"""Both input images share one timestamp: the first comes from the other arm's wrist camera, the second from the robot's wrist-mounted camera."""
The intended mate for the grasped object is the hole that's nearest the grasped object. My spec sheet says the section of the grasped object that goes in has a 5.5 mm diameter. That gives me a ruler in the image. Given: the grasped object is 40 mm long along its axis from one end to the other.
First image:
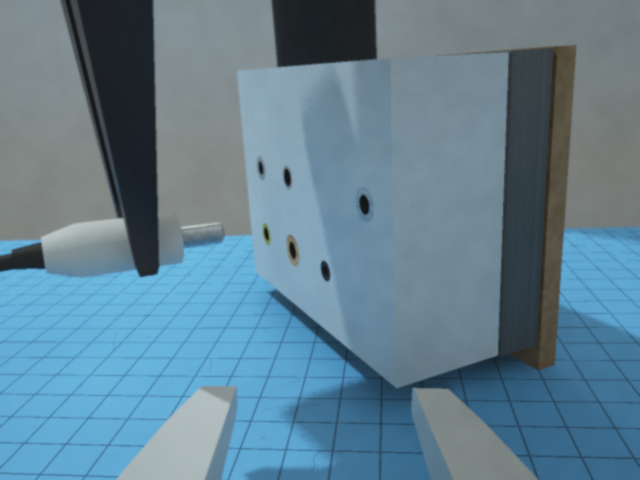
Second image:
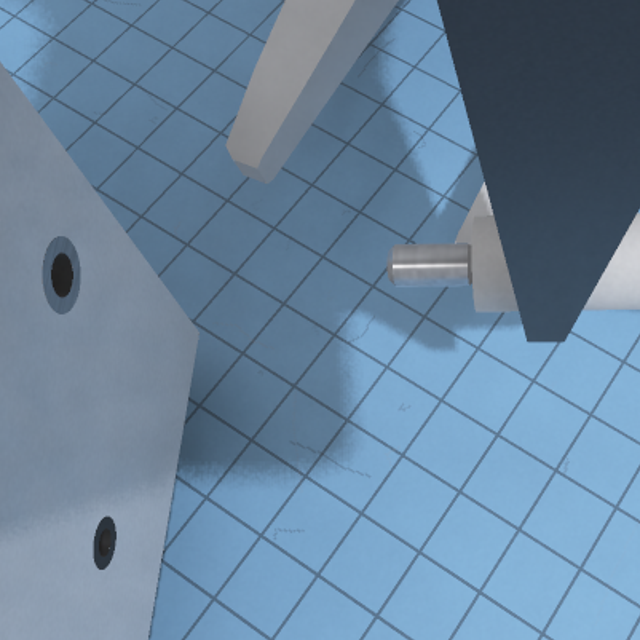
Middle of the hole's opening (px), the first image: (364,204)

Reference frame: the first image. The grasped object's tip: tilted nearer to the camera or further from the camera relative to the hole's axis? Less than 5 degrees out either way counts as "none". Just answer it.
none

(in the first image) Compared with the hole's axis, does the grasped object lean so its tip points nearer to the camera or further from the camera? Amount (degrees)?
1 degree further
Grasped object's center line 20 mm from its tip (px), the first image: (138,242)
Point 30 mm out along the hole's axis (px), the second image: (299,275)
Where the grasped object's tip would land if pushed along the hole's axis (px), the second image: (66,265)

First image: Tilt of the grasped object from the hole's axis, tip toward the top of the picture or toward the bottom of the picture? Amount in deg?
2 degrees down

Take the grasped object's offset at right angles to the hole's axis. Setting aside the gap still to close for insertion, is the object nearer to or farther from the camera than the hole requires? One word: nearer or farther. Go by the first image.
nearer

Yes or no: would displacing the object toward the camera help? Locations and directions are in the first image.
No

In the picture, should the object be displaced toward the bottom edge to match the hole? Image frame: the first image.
No

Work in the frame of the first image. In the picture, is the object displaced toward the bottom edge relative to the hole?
Yes
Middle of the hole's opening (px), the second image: (62,275)
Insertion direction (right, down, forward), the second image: [-1.00, 0.00, 0.00]
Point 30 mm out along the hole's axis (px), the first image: (263,221)
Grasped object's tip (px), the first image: (222,232)
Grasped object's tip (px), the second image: (389,265)
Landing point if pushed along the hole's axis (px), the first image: (367,207)
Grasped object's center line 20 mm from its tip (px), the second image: (546,262)
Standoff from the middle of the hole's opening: 41 mm
